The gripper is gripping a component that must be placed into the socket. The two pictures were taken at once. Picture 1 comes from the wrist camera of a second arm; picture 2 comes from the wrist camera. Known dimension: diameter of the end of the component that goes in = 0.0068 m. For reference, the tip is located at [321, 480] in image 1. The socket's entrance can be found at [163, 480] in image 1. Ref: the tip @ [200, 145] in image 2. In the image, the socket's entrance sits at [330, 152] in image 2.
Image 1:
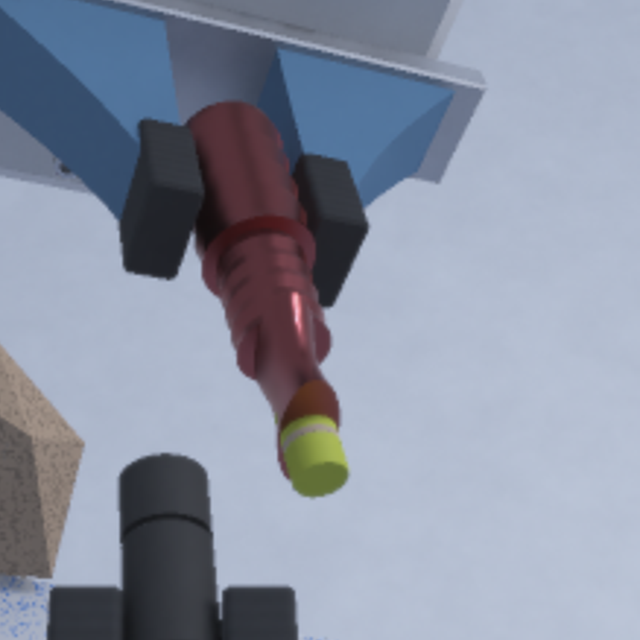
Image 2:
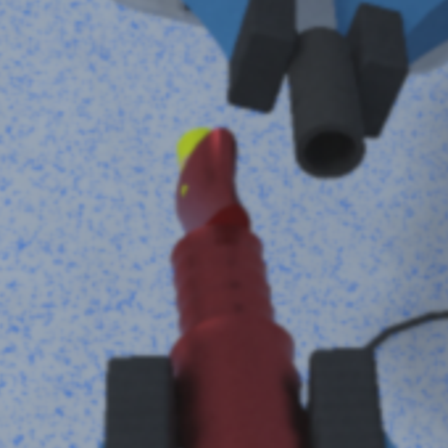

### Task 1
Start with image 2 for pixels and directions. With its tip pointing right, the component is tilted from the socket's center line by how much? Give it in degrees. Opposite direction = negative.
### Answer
-5

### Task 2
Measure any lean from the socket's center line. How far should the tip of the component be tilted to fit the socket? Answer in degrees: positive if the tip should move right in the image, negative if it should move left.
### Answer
+5°

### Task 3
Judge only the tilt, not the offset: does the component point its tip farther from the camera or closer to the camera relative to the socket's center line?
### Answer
Closer

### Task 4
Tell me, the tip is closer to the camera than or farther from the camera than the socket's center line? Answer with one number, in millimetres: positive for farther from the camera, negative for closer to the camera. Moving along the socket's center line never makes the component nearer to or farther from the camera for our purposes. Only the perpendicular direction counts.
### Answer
-3.7

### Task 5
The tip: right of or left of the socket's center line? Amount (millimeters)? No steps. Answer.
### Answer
17.9 mm left
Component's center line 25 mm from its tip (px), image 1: [276, 324]
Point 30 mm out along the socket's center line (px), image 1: [151, 284]
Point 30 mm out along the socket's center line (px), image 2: [350, 310]
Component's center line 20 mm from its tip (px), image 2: [216, 253]
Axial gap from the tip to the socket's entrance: 0.9 mm
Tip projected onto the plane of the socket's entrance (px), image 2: [200, 140]
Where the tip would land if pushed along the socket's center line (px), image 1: [322, 486]

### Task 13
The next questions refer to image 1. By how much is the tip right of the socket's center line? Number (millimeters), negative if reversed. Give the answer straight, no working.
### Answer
17.8

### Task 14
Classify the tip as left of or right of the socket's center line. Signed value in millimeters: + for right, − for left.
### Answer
17.8
